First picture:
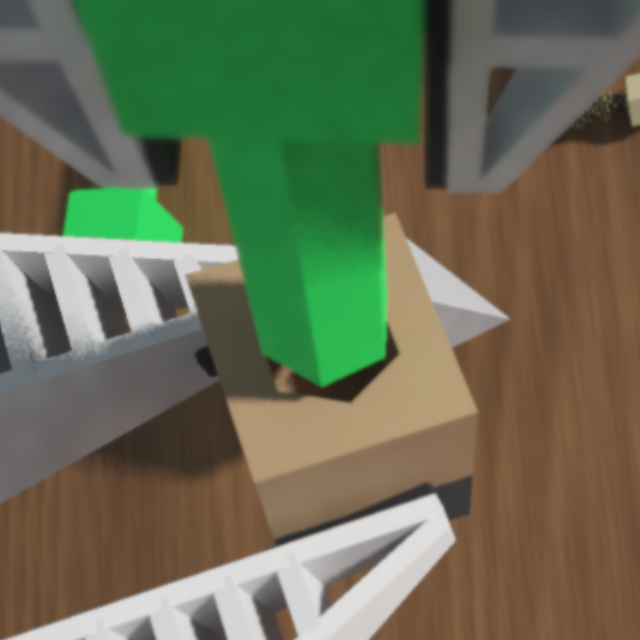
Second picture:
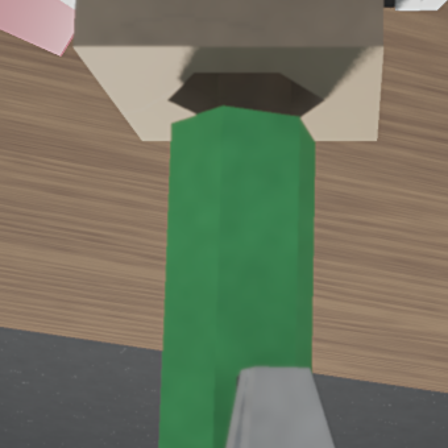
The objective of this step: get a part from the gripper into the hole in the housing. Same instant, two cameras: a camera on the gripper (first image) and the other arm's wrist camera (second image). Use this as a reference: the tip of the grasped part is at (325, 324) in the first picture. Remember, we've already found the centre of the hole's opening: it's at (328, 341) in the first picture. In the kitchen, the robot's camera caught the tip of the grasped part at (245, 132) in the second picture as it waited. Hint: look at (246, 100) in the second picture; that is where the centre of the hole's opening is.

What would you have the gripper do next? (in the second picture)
Twist the part 21° counterclockwise, as seen from its tail end. Then guide it straight in.
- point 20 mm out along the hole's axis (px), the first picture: (306, 202)
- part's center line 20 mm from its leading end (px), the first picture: (304, 179)
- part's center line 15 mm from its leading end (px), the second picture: (241, 303)
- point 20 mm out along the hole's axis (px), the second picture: (242, 327)
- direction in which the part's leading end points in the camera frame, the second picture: [0.01, -0.99, 0.12]
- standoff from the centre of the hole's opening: 2.9 mm
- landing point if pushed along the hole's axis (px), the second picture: (246, 100)
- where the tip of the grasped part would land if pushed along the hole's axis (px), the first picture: (328, 341)
